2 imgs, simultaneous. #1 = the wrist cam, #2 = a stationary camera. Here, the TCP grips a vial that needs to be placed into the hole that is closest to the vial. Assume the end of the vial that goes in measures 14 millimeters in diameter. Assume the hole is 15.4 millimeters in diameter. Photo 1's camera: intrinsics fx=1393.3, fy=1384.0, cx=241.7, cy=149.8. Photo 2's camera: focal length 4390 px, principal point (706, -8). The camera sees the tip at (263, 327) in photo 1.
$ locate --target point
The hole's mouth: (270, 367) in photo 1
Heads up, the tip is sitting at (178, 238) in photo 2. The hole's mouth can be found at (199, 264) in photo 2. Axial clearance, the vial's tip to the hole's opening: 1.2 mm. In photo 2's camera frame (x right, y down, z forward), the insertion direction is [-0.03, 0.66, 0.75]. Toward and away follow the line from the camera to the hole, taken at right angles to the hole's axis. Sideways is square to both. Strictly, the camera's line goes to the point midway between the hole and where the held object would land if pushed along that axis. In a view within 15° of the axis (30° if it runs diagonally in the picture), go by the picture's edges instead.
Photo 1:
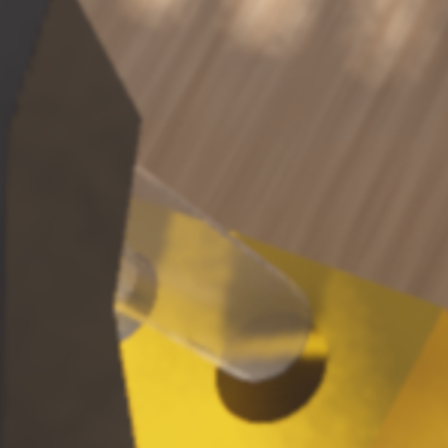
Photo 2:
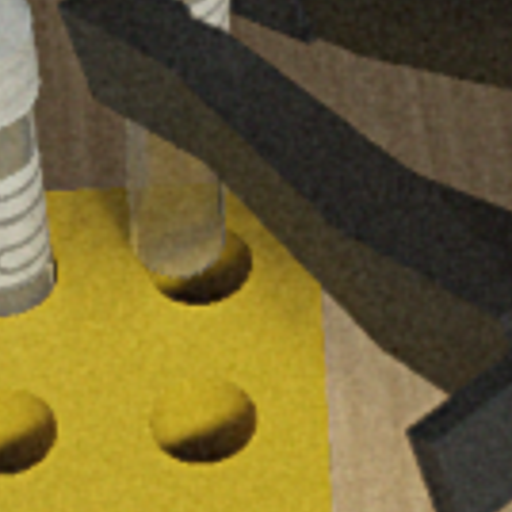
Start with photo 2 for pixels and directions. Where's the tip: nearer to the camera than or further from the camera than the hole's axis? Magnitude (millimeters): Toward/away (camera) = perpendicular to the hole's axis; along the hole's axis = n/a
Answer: 4.2 mm further
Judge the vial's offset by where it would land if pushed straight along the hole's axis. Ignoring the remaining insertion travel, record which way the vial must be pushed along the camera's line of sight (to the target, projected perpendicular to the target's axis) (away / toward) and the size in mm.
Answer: Toward, 4.2 mm
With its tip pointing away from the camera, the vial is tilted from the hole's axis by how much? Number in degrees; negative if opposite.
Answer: 9
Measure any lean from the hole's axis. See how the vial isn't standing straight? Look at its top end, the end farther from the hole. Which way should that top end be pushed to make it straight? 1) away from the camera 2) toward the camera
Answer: 1
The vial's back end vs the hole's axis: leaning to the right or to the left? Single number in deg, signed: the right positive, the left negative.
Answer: 2
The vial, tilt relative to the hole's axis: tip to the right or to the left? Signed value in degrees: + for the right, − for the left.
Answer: -2
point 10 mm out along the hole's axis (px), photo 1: (238, 332)
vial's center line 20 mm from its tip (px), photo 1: (190, 280)
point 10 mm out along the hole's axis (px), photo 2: (196, 221)
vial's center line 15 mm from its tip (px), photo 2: (177, 187)
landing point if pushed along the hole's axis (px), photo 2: (178, 243)
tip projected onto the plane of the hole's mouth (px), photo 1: (267, 332)
